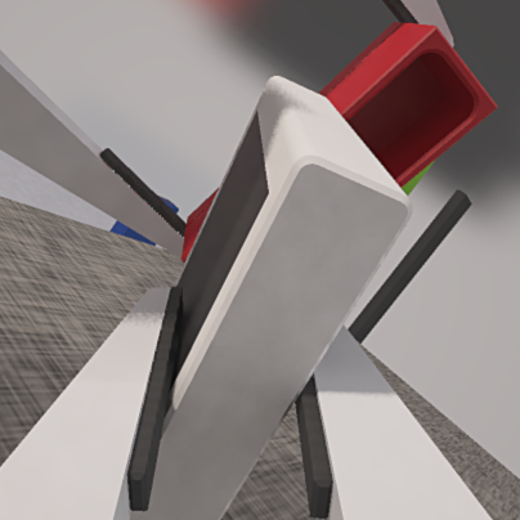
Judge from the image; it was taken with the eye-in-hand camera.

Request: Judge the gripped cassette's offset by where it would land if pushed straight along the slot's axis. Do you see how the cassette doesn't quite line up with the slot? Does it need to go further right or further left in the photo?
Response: It needs to go further right.

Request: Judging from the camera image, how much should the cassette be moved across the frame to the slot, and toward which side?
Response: 20 mm toward the right

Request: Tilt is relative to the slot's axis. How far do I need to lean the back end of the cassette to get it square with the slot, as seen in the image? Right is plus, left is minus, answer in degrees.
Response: 2°

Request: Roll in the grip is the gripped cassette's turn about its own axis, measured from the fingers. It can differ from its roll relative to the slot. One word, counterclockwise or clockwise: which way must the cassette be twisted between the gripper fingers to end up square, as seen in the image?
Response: counterclockwise

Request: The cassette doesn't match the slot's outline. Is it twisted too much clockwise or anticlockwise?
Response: anticlockwise

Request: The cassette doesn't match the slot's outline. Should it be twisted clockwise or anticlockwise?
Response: clockwise

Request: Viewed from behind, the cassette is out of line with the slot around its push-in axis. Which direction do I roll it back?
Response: Clockwise
